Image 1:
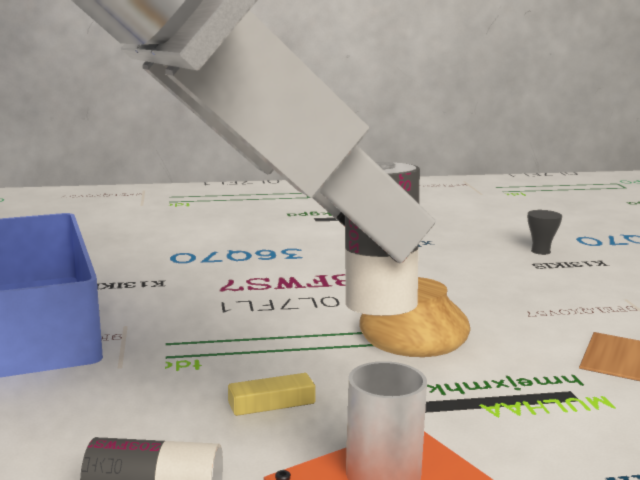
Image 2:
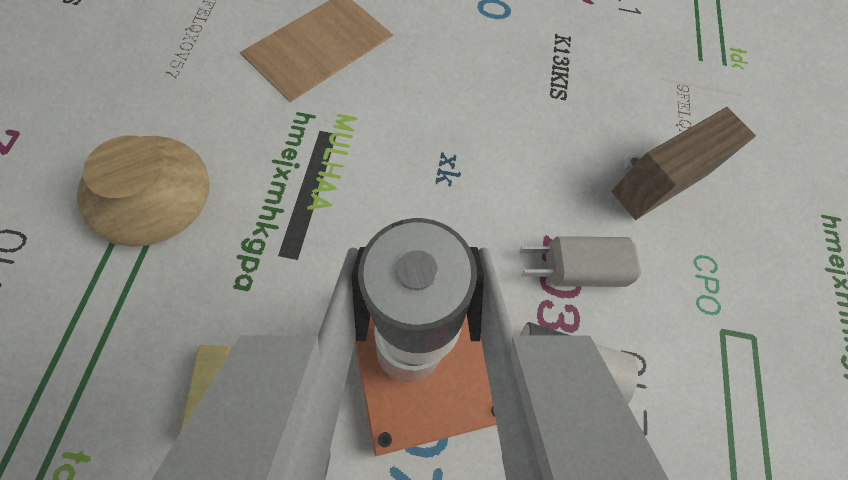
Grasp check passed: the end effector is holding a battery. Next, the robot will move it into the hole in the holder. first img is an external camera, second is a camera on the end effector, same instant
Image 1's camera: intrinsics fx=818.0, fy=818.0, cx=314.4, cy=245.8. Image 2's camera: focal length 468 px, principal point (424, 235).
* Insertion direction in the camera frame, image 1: [-0.01, 0.95, 0.32]
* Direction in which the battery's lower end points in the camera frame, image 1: [0.01, 0.97, 0.25]
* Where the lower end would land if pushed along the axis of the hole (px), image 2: (414, 341)
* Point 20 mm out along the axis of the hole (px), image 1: (389, 330)
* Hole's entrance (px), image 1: (387, 378)
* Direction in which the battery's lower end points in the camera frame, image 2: [0.00, 0.40, 0.92]
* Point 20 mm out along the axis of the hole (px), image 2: (416, 317)
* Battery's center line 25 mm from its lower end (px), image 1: (381, 237)
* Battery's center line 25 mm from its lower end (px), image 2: (418, 301)
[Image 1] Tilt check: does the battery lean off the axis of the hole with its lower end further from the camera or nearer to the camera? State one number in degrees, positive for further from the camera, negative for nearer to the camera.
-4
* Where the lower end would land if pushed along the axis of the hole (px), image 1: (378, 381)
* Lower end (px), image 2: (419, 322)
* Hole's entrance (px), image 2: (413, 330)
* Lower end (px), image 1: (381, 304)
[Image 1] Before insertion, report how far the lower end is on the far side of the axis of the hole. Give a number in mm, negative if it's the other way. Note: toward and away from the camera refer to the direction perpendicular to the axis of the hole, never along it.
-2.1
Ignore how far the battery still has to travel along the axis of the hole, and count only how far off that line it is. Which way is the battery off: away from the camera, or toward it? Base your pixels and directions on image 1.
toward
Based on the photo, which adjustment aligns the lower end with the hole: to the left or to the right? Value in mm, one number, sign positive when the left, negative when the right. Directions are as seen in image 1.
-3.5
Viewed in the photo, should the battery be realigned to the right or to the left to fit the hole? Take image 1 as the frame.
Right
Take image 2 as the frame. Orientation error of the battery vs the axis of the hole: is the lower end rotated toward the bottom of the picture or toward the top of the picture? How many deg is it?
0°
